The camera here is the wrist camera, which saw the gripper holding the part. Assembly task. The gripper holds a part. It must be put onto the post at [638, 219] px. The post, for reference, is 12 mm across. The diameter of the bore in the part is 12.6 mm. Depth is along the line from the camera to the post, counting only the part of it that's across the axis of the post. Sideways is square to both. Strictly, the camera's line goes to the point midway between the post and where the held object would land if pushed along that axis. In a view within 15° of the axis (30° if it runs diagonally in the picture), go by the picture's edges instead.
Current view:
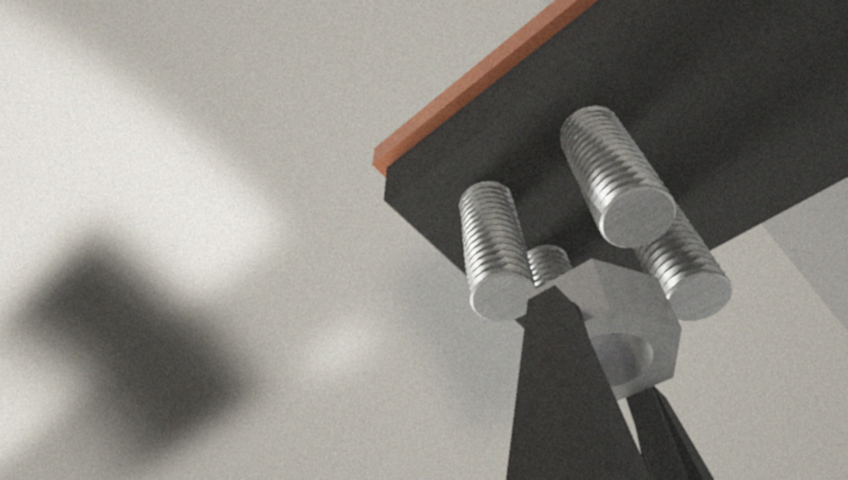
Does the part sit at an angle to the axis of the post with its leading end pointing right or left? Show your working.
Leading end at [590, 309]
10 mm back along its center line: [607, 360]
If it were straight, that would be at [608, 359]
The difference has a component of 2.2 px left
At about 7.17 px/mm, that's 2.2 / 7.17 = 0.3 mm
Its back end leans asin(0.3 / 10) = 2° that way, so its leading end points right
Answer: right
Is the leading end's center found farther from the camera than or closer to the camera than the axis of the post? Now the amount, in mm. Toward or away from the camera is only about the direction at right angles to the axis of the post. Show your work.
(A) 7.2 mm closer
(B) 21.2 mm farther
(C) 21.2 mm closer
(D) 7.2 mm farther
Leading end at [590, 309], post at [638, 219]
Gap along the axis ≈ 7.1 mm
Pushed straight on, it lands at [579, 279]
Its miss has a component of 33.2 px farther from the camera
Scale that way ≈ 4.61 px/mm
Offset = 33.2 / 4.61 = 7.2 mm
Answer: D
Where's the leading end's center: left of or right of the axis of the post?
left
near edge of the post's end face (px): [627, 192]
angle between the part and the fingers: 0°
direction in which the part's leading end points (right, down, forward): [0.00, -0.63, 0.77]
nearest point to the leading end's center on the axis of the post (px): [654, 248]
